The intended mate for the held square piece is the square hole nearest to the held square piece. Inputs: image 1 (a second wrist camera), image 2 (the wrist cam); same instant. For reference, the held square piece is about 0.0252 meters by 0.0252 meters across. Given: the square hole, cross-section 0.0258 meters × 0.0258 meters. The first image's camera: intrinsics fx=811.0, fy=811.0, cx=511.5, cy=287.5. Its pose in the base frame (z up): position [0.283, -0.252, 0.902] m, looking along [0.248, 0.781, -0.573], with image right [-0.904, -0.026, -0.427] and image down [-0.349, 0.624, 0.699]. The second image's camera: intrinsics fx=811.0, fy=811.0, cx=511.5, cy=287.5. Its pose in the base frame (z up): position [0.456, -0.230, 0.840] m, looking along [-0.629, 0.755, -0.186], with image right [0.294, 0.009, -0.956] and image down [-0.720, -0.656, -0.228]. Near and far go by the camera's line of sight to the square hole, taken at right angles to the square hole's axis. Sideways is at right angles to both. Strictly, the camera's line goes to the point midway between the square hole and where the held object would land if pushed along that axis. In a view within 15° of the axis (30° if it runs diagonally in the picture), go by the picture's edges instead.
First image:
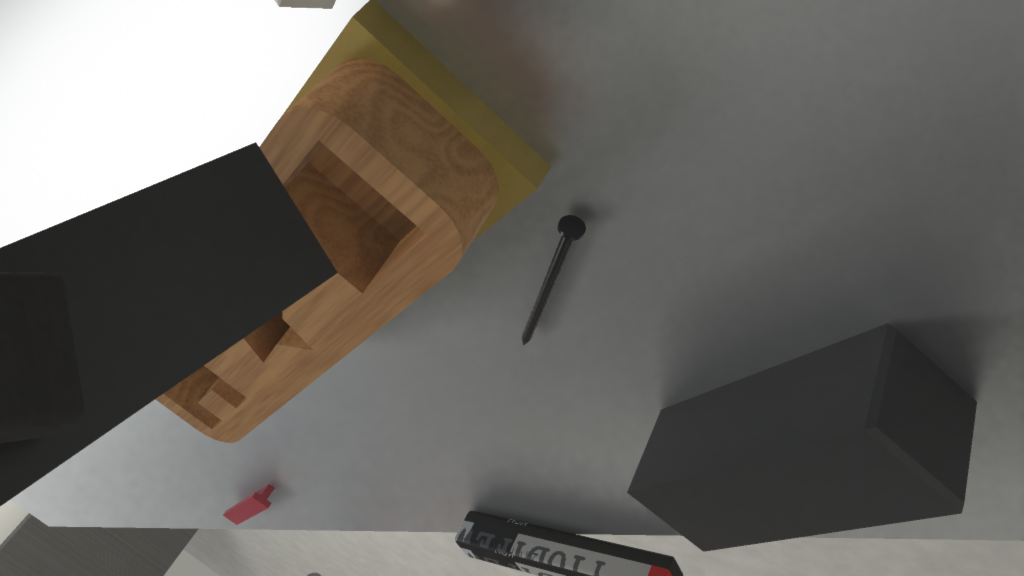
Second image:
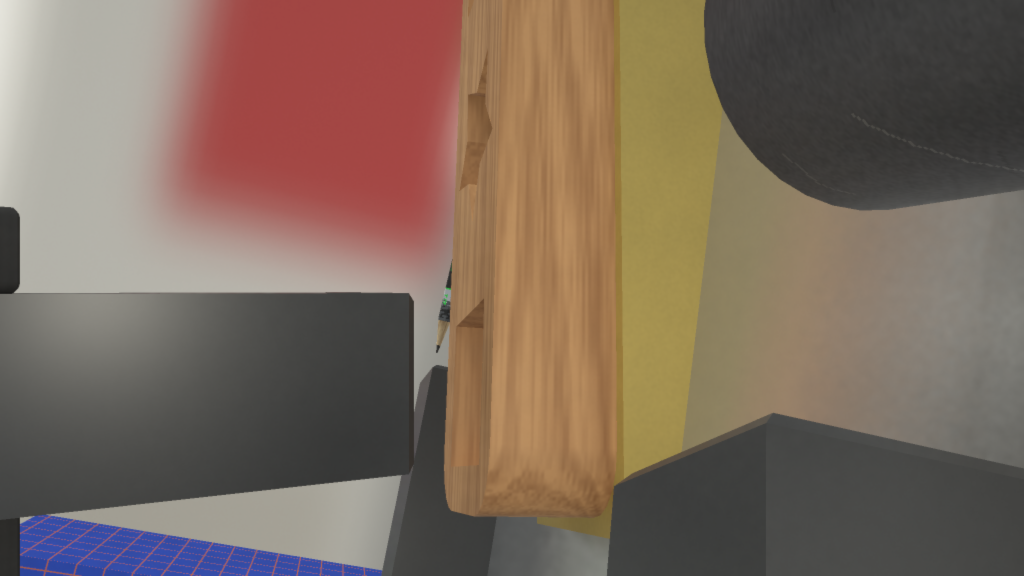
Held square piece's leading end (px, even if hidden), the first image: [258, 232]
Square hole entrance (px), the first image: [342, 222]
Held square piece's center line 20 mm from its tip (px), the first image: [173, 279]
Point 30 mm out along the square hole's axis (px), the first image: [255, 328]
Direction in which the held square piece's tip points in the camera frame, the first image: [0.42, -0.42, 0.81]
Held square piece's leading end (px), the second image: [387, 374]
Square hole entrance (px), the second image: [466, 388]
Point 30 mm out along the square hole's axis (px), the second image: [283, 379]
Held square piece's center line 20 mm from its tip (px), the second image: [253, 381]
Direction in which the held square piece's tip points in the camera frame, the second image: [0.89, 0.00, 0.46]
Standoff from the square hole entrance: 1.4 cm
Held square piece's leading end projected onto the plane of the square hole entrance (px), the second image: [478, 379]
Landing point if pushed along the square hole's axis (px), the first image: [299, 188]
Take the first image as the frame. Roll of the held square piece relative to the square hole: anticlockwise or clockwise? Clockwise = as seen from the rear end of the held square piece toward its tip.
Clockwise
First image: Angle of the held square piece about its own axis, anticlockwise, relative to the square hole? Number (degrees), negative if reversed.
-12
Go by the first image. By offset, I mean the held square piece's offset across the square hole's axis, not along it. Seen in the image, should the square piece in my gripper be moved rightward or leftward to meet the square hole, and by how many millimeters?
Rightward, 10 mm
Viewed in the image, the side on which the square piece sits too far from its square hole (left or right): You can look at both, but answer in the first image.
Left
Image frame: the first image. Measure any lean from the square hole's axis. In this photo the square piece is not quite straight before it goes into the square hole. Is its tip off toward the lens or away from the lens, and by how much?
Away from the lens, 7°
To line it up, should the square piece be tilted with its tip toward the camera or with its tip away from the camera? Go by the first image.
Tilt it 7° with its tip toward the camera.
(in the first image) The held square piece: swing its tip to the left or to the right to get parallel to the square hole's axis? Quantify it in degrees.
13 deg left
